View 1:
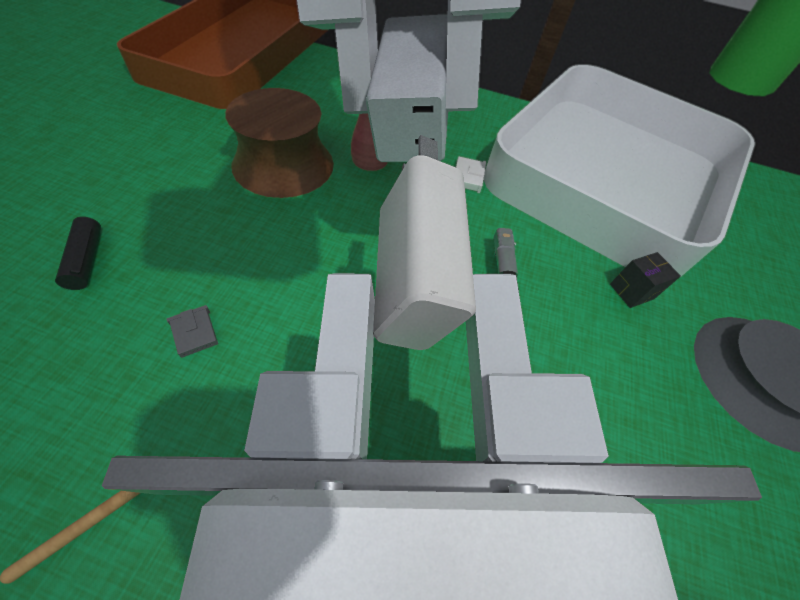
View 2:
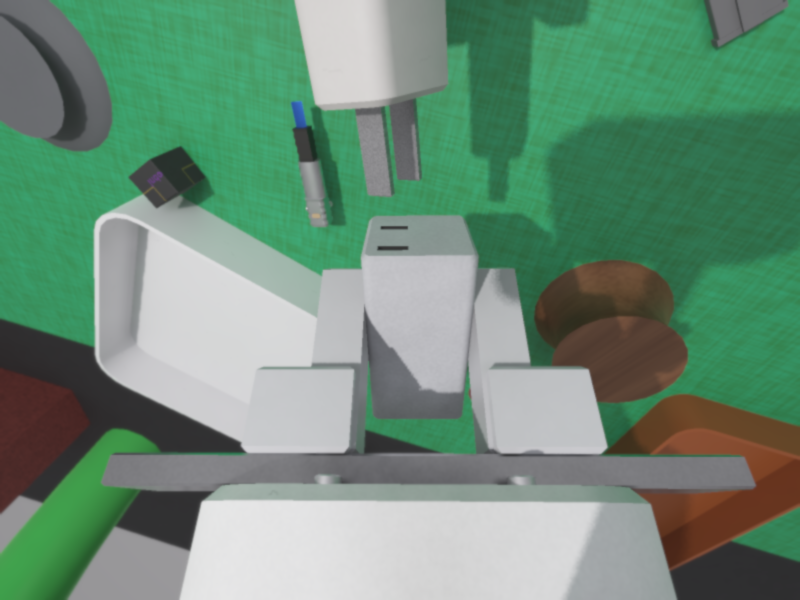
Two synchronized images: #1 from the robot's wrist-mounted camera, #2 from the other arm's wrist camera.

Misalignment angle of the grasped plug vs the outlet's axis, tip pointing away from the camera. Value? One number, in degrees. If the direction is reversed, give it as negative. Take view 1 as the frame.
1
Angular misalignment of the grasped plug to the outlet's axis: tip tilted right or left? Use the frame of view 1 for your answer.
left
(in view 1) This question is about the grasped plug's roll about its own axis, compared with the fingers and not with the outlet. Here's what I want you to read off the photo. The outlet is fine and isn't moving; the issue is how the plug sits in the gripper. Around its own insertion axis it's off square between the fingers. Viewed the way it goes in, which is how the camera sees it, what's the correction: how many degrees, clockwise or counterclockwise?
25 degrees counterclockwise
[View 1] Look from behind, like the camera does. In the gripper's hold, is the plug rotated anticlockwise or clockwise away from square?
It's rotated clockwise by 25 degrees.
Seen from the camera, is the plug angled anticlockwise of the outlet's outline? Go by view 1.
No
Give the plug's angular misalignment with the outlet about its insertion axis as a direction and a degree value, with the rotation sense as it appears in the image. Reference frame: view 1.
clockwise 30 deg
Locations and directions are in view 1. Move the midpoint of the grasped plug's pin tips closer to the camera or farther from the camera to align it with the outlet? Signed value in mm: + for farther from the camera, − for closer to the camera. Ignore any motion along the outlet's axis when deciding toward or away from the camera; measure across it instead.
-2.4
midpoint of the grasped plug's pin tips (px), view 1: (419, 153)
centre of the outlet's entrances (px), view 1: (423, 126)
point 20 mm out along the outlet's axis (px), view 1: (419, 165)
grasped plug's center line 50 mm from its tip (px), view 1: (420, 275)
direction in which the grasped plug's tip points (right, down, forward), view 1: [0.02, -0.87, 0.50]
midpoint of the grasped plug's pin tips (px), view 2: (396, 187)
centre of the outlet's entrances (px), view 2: (393, 237)
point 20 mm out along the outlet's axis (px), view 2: (391, 151)
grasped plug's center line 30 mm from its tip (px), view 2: (378, 33)
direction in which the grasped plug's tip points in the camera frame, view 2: [0.11, 0.84, 0.52]
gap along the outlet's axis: 11.6 mm
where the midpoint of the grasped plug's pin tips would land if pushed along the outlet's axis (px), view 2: (397, 233)
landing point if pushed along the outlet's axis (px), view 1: (421, 131)
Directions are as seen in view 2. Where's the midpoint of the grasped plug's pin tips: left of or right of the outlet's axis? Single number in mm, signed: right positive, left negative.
0.9
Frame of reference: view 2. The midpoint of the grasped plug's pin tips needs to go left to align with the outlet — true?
yes
